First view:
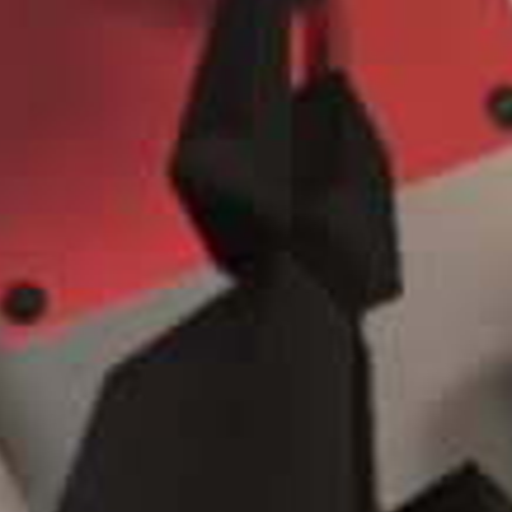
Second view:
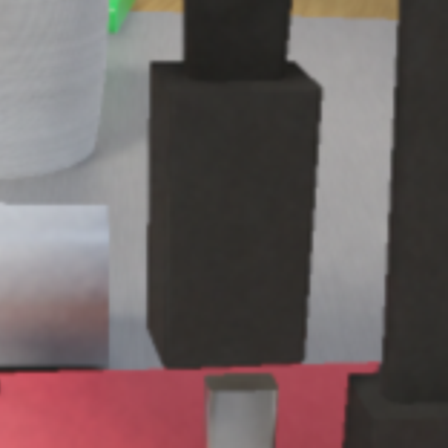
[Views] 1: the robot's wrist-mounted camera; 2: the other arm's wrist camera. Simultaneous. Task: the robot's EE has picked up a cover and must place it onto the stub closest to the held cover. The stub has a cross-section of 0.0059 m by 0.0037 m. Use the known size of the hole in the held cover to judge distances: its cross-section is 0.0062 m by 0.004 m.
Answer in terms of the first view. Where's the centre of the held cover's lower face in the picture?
[326, 130]
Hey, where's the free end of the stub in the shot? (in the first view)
[327, 101]
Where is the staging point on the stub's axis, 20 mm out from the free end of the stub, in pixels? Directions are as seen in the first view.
[327, 211]
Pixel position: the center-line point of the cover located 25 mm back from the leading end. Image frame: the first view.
[325, 284]
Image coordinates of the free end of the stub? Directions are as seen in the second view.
[241, 382]
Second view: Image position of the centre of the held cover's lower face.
[223, 345]
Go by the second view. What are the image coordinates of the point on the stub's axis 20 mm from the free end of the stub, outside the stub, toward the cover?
[252, 145]
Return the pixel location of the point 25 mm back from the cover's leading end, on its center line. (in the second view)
[236, 37]
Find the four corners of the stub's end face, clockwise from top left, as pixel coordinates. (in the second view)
[203, 374], [271, 371], [280, 390], [210, 392]
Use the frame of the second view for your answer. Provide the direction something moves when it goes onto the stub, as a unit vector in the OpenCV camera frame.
[-0.04, 0.88, 0.48]
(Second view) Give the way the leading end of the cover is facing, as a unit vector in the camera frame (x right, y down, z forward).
[-0.04, 0.88, 0.48]
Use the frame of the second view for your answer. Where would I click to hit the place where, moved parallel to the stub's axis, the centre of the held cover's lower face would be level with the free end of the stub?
[222, 378]
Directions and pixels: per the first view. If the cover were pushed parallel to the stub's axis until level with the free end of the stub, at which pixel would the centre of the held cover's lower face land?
[326, 116]
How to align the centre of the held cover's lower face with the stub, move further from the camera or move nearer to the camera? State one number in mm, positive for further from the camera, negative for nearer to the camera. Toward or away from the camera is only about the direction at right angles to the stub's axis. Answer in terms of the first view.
-1.7
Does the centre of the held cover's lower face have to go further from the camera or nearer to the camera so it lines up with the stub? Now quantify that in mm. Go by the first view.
nearer, 1.7 mm
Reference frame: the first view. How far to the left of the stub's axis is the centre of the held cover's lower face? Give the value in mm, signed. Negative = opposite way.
0.2
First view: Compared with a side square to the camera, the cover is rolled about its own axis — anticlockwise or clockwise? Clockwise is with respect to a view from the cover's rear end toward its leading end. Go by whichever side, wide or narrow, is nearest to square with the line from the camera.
anticlockwise
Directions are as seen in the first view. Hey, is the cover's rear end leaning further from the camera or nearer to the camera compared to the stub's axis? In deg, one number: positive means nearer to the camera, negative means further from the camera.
0
